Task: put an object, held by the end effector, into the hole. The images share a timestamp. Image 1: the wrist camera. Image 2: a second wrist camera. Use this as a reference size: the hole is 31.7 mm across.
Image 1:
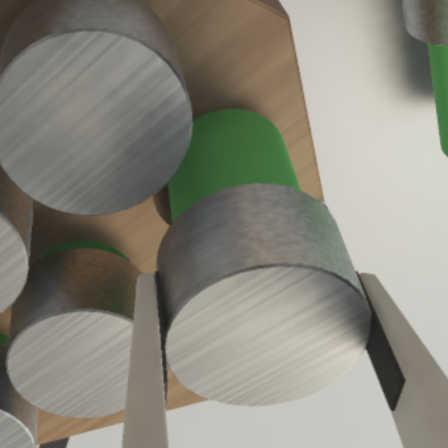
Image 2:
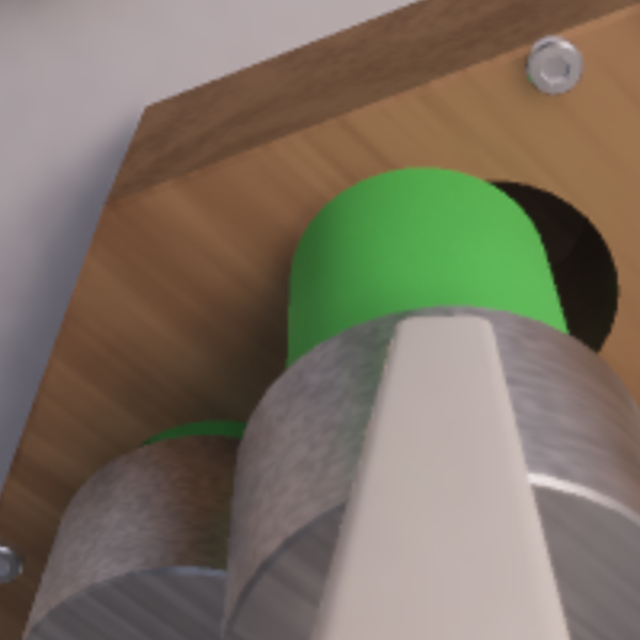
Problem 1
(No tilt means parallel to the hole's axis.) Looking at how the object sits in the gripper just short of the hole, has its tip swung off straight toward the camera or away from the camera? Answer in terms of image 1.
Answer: Its tip has swung 2.2° toward the camera.

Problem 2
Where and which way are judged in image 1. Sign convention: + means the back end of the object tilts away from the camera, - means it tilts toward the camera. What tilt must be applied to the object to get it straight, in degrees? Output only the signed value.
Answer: -2.2

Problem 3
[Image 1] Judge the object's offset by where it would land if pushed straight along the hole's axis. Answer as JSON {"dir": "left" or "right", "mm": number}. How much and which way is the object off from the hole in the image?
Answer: {"dir": "right", "mm": 5}

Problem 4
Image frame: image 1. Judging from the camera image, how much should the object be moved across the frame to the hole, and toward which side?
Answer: 5 mm toward the left

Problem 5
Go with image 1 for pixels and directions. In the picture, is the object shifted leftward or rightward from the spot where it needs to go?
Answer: It's shifted rightward.

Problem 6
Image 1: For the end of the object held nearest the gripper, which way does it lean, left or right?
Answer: left

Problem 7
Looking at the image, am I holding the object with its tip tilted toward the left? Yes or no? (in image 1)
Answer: No

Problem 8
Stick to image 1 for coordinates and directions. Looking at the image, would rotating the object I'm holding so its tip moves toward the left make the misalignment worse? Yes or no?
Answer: No

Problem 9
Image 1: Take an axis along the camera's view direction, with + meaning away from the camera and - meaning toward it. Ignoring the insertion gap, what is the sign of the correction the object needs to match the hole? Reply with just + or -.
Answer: +
